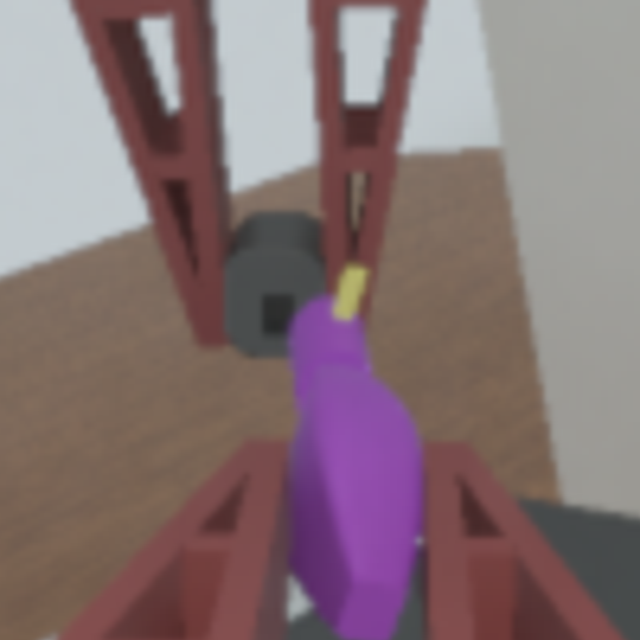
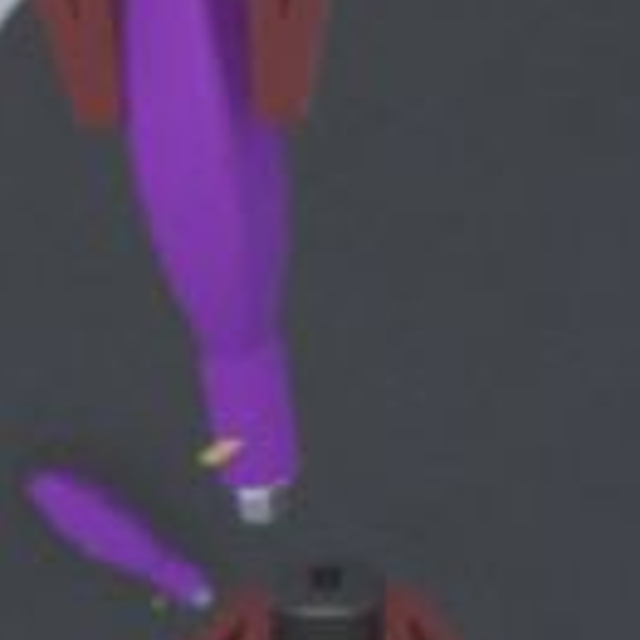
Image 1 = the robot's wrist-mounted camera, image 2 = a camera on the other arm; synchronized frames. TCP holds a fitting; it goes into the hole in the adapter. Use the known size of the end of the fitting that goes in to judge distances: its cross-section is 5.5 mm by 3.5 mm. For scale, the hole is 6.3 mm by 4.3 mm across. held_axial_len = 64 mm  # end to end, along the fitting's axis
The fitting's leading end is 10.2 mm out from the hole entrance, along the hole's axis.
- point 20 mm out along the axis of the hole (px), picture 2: (321, 425)
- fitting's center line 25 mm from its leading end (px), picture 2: (233, 303)
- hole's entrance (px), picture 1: (277, 315)
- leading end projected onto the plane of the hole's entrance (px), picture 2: (270, 589)
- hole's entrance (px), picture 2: (324, 577)
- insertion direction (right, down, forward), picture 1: [0.01, -0.44, 0.90]

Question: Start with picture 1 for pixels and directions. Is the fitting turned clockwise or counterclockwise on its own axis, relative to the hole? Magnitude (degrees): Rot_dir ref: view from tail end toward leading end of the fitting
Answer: Can't tell exactly from this view: probably between 30° clockwise and 9° counterclockwise. A closer look or another angle would help.

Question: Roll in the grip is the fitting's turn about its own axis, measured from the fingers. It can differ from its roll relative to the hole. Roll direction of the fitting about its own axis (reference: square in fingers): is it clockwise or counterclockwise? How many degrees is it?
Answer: Hard to tell from this view: probably between 41° clockwise and 2° clockwise. I'd look again from closer, or from another side.

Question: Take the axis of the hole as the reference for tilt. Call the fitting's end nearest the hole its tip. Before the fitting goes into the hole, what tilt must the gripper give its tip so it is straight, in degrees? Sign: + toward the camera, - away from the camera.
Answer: -2°

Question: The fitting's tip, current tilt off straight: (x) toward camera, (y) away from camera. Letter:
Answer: x
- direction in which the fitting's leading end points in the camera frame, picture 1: [-0.10, -0.49, 0.87]
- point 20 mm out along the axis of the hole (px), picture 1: (266, 375)
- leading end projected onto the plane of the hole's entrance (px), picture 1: (326, 290)
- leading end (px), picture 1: (322, 319)

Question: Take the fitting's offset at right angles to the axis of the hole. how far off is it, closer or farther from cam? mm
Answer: closer, 4.5 mm

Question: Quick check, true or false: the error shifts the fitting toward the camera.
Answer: True
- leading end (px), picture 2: (266, 513)
